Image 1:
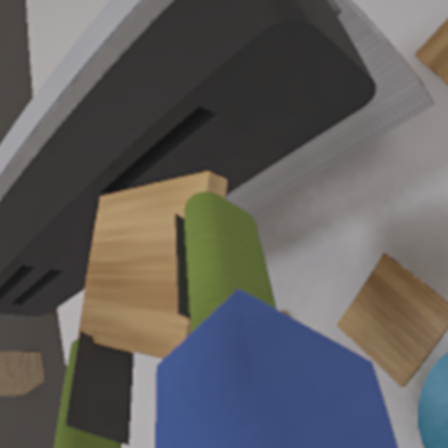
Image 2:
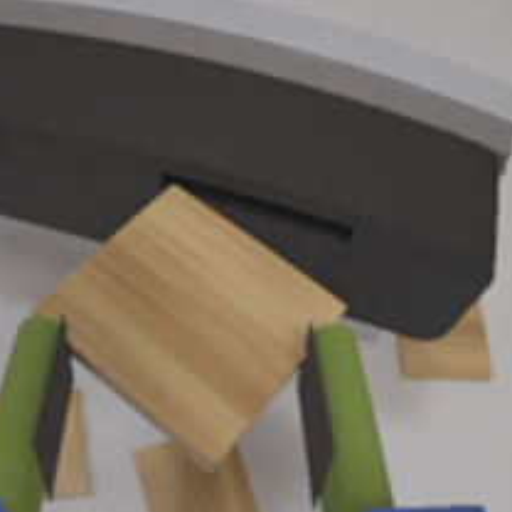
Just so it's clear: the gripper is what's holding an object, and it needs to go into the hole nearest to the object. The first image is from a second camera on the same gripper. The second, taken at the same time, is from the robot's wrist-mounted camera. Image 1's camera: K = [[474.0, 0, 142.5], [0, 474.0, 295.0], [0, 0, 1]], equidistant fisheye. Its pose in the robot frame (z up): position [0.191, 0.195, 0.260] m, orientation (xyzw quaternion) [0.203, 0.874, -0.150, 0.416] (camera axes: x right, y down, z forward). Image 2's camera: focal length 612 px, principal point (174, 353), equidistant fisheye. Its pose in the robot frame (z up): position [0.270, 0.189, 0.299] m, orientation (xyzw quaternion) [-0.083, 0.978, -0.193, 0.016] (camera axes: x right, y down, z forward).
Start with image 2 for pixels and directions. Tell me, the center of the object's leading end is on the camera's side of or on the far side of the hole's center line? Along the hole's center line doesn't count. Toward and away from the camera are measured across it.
camera's side
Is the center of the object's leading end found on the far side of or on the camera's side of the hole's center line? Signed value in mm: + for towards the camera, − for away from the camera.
5.0
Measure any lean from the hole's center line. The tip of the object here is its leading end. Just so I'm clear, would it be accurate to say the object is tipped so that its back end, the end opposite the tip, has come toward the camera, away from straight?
Yes
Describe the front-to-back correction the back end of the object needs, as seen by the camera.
Leaning away from the camera
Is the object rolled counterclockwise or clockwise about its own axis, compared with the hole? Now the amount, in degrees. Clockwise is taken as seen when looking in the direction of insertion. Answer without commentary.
0°
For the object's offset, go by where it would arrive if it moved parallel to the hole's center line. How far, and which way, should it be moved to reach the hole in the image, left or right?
3.1 mm left
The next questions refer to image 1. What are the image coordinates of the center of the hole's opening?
(153, 155)
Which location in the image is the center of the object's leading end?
(155, 188)
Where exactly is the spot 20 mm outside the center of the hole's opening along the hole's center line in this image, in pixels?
(163, 209)
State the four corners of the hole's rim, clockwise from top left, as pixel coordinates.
(100, 191), (199, 105), (216, 114), (117, 196)
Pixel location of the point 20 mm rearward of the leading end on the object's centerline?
(145, 255)
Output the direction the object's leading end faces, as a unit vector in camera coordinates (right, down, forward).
[0.15, -0.99, 0.07]
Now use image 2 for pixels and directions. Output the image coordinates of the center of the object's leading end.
(255, 249)
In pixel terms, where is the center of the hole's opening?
(256, 206)
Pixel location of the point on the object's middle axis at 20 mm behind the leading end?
(200, 304)
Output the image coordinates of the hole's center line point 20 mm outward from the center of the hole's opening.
(234, 270)
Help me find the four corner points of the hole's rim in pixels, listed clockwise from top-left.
(161, 171), (355, 228), (348, 243), (161, 188)
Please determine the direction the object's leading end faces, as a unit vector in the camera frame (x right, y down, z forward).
[0.65, -0.67, 0.35]
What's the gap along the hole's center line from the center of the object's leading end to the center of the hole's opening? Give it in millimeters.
15.8 mm
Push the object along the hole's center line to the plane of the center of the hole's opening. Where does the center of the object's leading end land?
(271, 198)
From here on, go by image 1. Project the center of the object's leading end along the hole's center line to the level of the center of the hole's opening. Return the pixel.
(148, 145)
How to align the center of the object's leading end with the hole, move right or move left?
right
